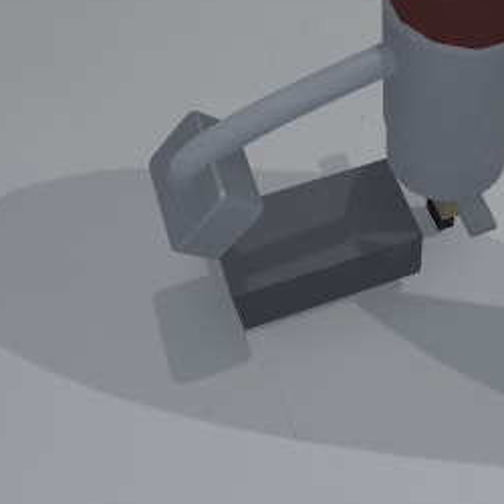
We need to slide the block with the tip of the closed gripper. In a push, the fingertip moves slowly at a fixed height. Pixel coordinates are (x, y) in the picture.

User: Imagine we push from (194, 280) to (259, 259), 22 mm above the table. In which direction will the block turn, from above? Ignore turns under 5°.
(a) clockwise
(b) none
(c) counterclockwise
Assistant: b
